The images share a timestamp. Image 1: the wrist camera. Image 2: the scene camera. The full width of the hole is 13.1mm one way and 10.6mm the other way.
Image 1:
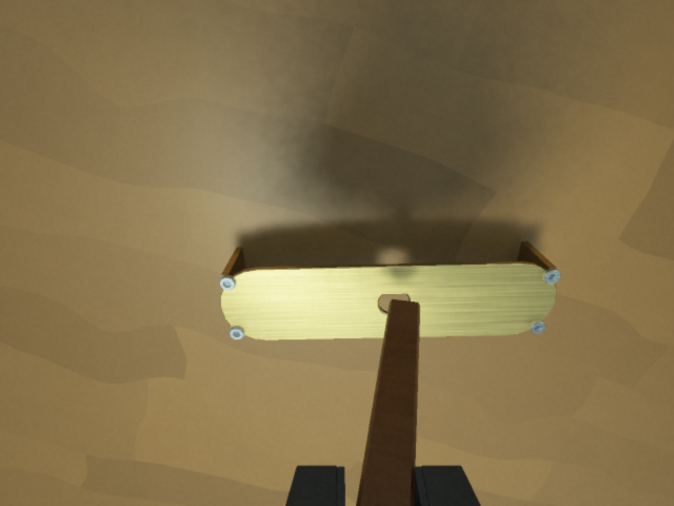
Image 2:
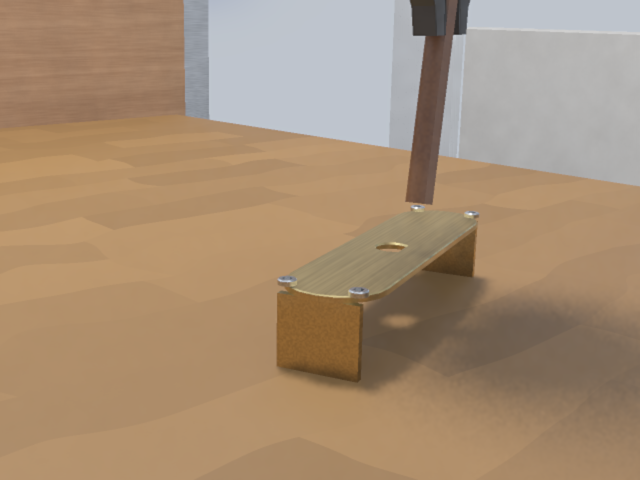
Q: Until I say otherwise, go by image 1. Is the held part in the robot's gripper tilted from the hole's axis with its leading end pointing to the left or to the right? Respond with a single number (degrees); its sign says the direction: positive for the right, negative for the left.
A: 12

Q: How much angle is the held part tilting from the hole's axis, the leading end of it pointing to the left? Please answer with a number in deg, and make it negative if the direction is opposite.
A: -12

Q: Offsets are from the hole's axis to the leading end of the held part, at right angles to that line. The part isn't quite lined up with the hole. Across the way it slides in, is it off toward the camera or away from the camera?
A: toward

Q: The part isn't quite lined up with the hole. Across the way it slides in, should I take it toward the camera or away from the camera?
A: away

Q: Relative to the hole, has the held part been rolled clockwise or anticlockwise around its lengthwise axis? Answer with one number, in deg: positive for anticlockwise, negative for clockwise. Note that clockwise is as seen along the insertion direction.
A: -1

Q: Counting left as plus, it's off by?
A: -3.5 mm

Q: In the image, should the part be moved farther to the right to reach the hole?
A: No

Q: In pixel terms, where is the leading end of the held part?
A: (404, 308)

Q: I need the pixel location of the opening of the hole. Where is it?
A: (394, 303)

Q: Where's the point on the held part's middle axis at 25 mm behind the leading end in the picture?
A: (399, 354)

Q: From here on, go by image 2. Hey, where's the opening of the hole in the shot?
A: (392, 247)

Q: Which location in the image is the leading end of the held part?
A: (420, 203)

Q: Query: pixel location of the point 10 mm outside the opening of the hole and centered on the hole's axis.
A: (393, 222)

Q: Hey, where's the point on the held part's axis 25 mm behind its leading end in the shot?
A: (428, 138)

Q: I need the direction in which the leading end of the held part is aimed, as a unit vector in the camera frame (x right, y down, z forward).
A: [-0.12, 0.99, 0.05]

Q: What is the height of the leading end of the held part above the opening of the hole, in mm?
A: 18.8

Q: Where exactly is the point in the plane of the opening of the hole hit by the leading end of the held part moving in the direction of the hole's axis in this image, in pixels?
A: (417, 251)

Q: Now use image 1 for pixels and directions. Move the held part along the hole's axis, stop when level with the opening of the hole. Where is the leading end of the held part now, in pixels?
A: (397, 281)
